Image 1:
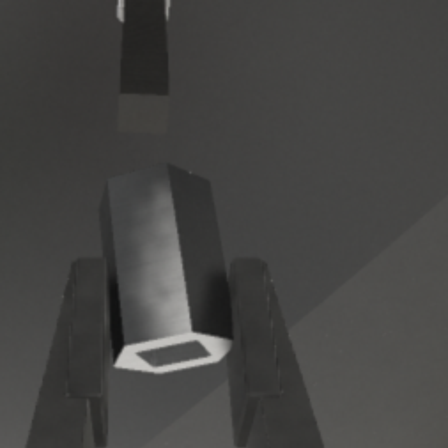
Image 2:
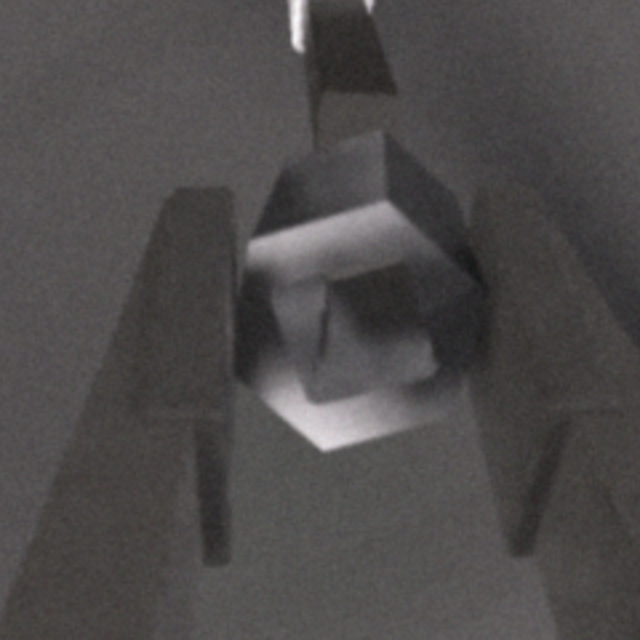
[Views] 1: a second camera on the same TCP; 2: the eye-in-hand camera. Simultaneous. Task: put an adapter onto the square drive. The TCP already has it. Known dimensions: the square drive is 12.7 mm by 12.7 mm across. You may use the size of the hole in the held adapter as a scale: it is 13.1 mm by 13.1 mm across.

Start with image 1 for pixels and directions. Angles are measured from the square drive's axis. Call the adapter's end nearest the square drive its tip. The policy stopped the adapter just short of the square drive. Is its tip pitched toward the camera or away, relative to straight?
Its tip is pitched toward the camera.
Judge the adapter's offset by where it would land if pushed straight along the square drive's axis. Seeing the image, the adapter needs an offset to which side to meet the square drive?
The left
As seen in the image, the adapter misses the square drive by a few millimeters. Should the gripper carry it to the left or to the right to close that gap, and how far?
To the left, 2.3 mm
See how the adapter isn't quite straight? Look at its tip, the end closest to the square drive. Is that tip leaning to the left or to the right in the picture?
Left
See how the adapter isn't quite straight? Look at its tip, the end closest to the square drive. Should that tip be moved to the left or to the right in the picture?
Right
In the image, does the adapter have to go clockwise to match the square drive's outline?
Yes.
